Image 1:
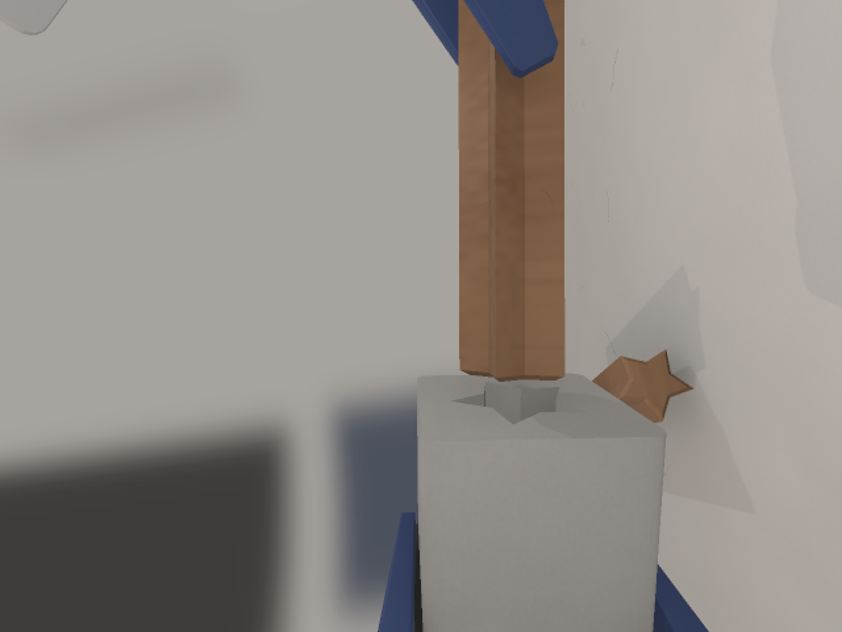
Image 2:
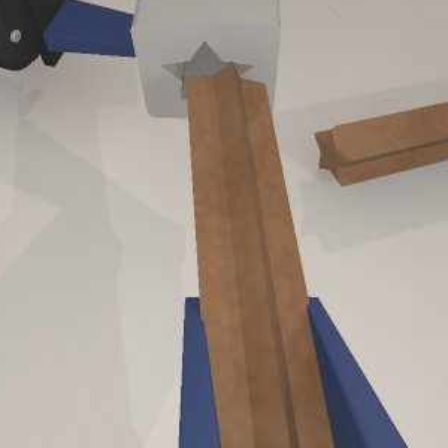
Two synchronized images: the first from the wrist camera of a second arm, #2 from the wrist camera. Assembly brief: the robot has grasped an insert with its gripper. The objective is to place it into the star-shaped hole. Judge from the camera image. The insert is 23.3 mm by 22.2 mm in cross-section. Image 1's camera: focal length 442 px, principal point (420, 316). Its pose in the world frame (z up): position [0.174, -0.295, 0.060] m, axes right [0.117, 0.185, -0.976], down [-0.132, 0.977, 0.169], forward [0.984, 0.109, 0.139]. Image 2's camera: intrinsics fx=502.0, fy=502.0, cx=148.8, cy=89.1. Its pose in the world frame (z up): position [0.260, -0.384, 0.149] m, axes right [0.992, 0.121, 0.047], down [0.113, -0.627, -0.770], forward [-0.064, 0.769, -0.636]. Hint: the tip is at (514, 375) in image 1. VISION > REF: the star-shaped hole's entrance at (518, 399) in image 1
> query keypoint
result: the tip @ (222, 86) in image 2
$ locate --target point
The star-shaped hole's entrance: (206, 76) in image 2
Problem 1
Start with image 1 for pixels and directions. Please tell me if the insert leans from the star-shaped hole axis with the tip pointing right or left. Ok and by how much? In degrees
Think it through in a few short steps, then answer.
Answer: Tip at (514, 375)
50 mm back along its center line: (513, 151)
If it were straight, that would be at (519, 141)
The difference has a component of 5.4 px left
At about 4.76 px/mm, that's 5.4 / 4.76 = 1.1 mm
Its rear end leans asin(1.1 / 50) = 1° that way, so its tip points right
Answer: right, 1°

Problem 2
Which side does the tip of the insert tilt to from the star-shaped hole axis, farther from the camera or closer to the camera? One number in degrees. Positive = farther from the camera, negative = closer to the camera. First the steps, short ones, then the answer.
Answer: If it were straight, the insert would be seen about 75° from end-on
It's seen about 82° from end-on
Its rear end leans 82 - 75 = 7° farther from the camera, so its tip points closer to the camera
Answer: -7

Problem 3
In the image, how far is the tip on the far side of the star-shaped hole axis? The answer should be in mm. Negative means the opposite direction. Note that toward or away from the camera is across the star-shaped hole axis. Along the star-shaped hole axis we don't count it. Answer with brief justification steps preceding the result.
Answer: Image 1: tip at (514, 375), star-shaped hole at (518, 399)
Image 2: tip at (222, 86), star-shaped hole at (206, 76)
Let g be the gap along the axis, d the offset away from image 1's camera, and s the offset to the right in image 1
s ≈ -1.0 mm
In image 1 it looks 5.2 mm out along the axis: 0.95 g + 0.31 d = 5.2
In image 2 it looks 4.9 mm across the axis (right is positive): 0.99 d - 0.16 s = 4.9
Solving: g = 3.9 mm, d = 4.8 mm
Answer: 4.8

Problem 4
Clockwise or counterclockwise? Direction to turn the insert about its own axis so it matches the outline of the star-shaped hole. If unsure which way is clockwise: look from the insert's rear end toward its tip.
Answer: counterclockwise
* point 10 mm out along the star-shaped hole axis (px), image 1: (519, 353)
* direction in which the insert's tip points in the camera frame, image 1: [0.00, 1.00, 0.01]
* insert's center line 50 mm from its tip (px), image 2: (243, 250)
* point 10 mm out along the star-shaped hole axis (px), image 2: (204, 101)
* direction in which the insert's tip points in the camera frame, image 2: [0.00, -0.76, 0.65]
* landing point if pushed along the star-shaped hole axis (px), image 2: (223, 76)
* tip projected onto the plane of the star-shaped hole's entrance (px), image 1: (514, 392)

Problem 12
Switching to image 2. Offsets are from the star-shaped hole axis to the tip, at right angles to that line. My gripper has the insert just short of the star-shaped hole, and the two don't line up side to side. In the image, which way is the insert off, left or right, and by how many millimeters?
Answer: Right, 4.9 mm

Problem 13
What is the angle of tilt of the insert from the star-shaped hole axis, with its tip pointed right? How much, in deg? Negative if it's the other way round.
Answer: -7

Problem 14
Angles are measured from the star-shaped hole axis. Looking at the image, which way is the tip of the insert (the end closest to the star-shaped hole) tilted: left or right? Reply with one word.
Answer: left
